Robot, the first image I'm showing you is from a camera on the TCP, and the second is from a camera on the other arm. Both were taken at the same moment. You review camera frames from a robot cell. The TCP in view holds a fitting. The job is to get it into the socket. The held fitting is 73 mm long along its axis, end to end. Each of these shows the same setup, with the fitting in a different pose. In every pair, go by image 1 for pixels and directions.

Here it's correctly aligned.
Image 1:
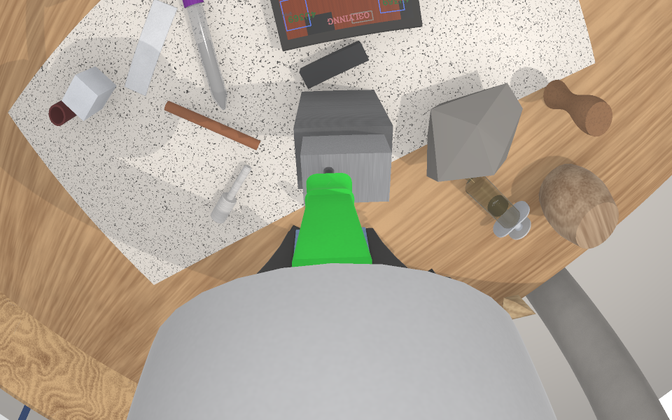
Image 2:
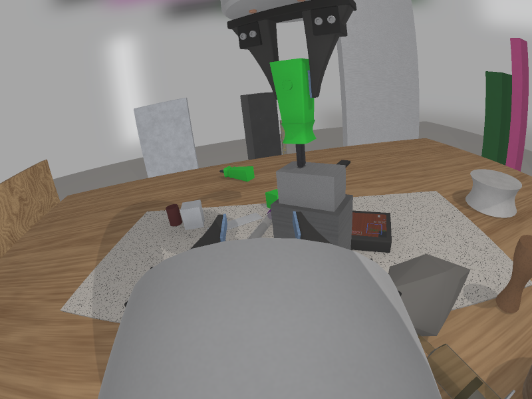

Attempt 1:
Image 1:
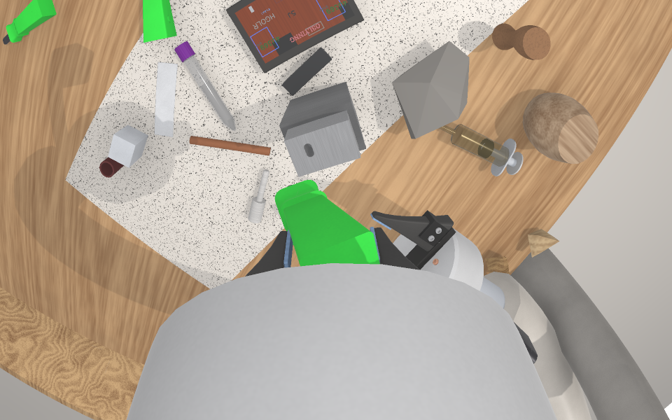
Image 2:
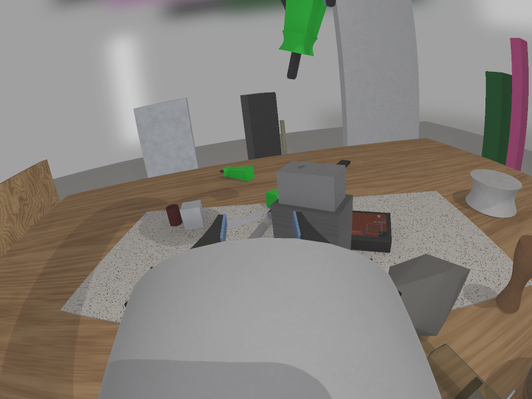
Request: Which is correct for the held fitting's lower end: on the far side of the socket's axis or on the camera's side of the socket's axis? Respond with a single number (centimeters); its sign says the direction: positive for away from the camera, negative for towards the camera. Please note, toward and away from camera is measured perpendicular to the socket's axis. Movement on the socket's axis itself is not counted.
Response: -0.1

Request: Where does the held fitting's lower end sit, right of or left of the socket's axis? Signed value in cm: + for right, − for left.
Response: -0.6

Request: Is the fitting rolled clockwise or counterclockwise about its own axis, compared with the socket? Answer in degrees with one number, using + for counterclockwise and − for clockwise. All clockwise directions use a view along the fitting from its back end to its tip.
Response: -5
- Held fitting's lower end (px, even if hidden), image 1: [291, 192]
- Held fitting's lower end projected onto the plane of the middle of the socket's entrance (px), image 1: [300, 146]
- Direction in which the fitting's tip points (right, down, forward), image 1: [-0.33, -0.38, 0.86]

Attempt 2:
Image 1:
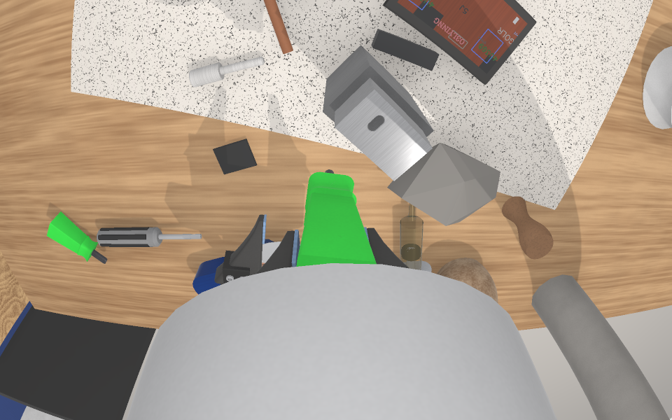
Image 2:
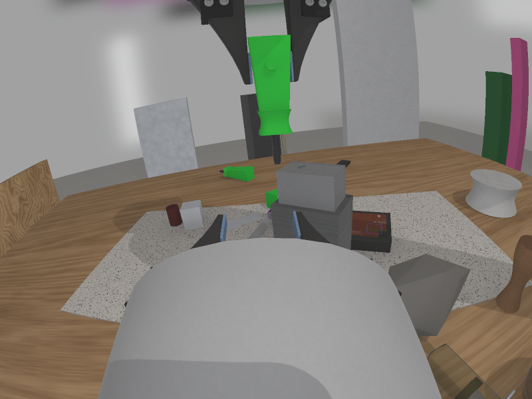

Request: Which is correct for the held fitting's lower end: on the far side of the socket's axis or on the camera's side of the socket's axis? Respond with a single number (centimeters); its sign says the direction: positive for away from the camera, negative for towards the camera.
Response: 1.9

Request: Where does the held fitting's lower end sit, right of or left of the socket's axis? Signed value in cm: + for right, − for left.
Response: -2.4

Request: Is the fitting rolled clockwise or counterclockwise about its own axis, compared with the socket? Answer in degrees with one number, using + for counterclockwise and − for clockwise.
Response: 35
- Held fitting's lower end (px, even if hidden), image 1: [328, 176]
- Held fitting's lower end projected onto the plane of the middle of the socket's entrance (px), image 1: [328, 165]
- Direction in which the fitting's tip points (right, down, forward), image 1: [-0.04, -0.53, 0.84]

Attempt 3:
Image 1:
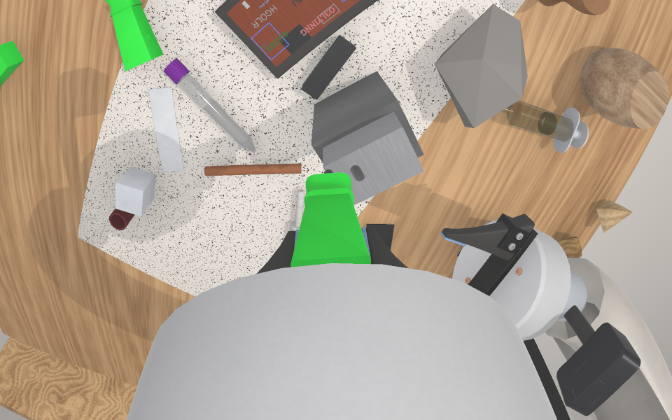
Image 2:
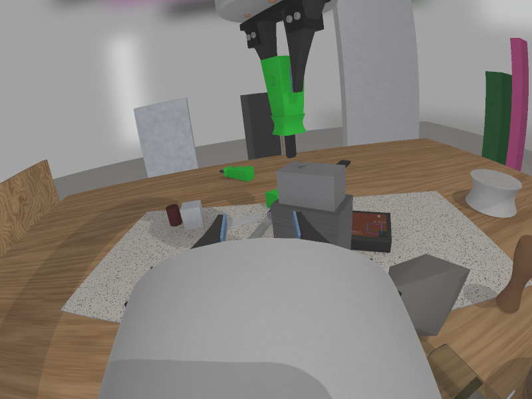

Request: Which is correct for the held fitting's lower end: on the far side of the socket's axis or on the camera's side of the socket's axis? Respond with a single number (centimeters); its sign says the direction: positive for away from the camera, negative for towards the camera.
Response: -0.3

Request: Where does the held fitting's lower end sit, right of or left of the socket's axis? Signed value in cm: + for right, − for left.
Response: -1.3

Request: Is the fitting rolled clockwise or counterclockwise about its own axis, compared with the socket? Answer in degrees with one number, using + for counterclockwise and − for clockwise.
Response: -25
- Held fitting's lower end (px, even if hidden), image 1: [328, 176]
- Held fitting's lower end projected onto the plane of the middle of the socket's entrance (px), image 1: [328, 172]
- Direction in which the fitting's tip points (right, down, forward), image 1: [-0.04, -0.54, 0.84]

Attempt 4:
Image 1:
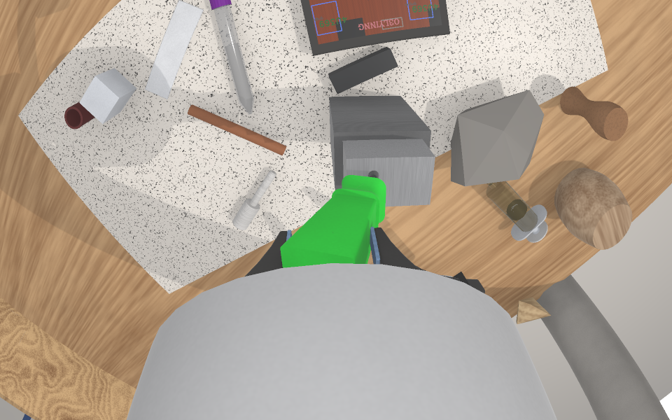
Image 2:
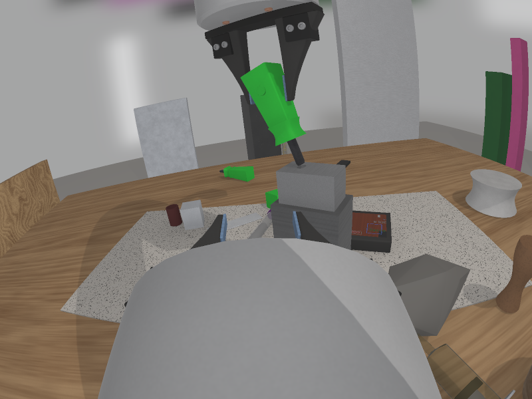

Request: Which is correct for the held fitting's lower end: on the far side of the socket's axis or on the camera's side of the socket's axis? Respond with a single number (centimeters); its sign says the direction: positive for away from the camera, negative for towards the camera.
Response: 0.0

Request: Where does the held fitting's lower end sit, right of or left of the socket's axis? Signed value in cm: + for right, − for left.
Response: 0.0

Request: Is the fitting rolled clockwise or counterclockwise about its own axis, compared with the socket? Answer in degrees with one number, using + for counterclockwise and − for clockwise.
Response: 0
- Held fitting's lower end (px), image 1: [373, 181]
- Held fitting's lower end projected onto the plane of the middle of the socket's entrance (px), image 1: [373, 179]
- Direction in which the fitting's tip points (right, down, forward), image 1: [0.30, -0.48, 0.82]
